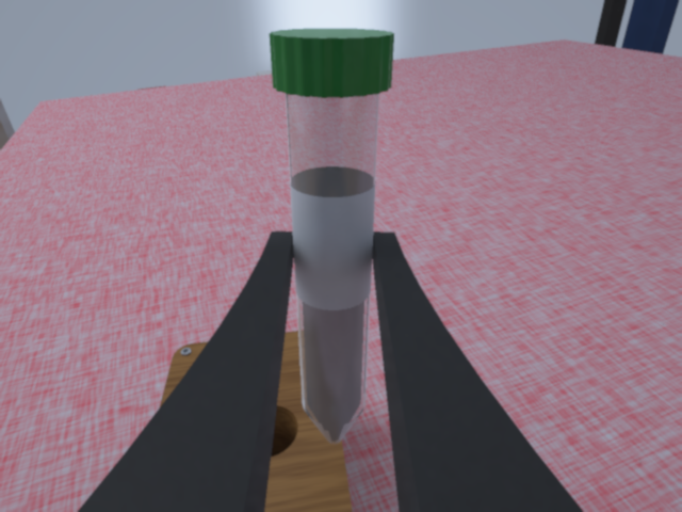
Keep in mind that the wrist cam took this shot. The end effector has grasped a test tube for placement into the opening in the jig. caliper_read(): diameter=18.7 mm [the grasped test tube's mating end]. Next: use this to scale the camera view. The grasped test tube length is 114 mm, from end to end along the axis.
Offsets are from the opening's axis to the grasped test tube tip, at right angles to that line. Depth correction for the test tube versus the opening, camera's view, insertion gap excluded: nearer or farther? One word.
farther

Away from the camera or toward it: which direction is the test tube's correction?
Away from the camera.

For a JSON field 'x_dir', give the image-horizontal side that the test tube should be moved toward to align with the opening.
left

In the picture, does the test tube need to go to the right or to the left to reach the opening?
It needs to go to the left.

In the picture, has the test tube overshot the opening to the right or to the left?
It has overshot to the right.

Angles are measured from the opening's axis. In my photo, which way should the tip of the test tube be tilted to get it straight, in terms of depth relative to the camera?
Away from the camera

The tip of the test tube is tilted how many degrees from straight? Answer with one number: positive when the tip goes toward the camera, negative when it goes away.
+2°

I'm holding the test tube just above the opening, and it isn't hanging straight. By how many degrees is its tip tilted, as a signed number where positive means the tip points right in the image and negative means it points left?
-3°

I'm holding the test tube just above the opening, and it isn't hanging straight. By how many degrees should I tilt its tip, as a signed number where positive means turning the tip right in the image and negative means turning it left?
3°

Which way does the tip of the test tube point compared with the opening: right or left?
Left
